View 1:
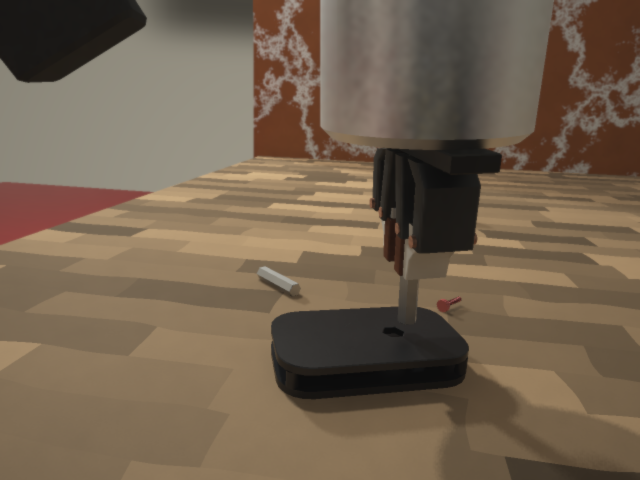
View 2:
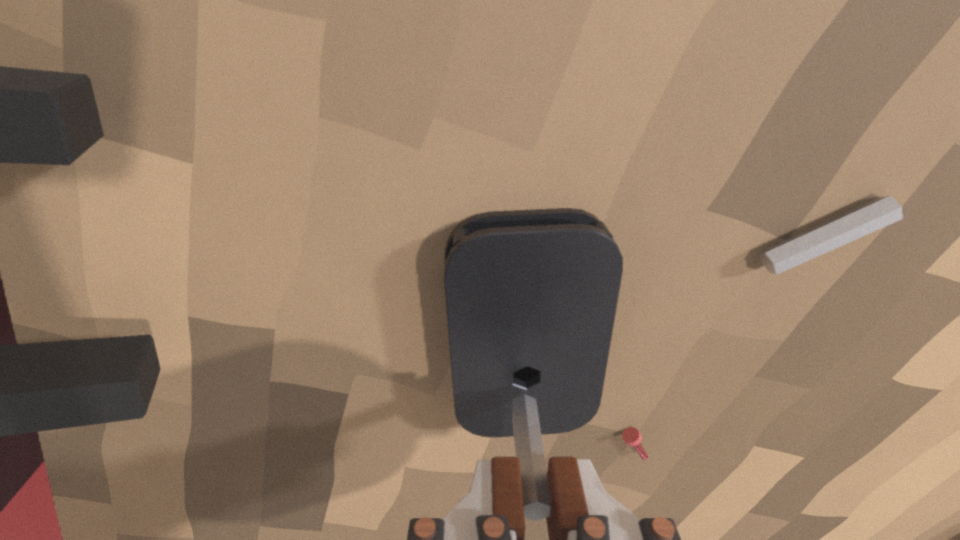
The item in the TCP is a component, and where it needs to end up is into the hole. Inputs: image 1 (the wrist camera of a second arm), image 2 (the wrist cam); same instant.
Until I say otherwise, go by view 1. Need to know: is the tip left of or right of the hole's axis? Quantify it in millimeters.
5.3 mm right
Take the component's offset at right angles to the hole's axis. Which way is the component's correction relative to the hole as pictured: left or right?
Left
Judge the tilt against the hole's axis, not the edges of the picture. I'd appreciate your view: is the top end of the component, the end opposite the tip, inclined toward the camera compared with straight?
Yes
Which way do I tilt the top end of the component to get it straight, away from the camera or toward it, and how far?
Away from the camera, 4.0 degrees
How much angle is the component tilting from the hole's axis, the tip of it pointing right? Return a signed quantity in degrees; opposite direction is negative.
+1.4
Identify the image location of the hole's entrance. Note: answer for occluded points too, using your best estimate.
(393, 331)
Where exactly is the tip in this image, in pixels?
(406, 320)
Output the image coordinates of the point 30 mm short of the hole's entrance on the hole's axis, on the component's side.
(399, 268)
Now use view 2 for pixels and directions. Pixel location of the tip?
(523, 403)
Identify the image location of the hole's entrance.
(526, 378)
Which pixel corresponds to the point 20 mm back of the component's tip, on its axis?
(529, 456)
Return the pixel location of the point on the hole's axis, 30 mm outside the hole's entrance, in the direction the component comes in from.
(542, 459)
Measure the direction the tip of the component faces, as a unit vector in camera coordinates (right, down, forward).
[0.00, -0.49, 0.87]
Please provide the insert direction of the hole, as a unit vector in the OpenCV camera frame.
[-0.06, -0.53, 0.85]
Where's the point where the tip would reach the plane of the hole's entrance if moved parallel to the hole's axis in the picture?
(521, 389)
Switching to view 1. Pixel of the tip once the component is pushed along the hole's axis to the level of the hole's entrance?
(405, 333)
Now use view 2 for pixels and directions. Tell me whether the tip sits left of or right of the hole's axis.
left
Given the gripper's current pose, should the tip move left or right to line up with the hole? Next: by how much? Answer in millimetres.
2.5 mm right
